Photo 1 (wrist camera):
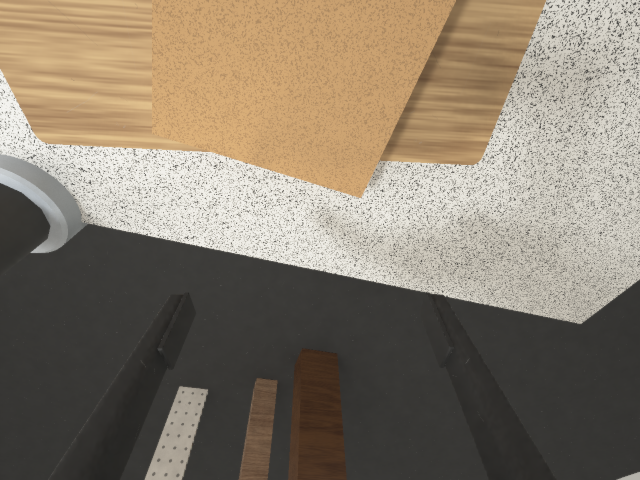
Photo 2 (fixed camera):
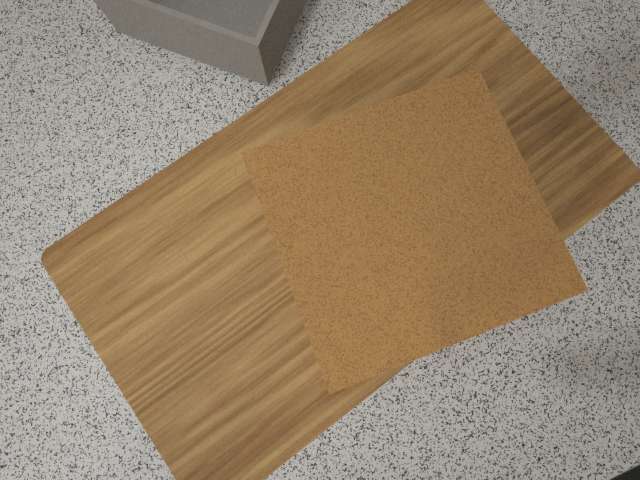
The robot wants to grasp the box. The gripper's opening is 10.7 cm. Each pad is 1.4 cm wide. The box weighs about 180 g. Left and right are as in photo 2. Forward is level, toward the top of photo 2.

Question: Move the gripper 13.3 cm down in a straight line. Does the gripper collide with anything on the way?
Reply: No.
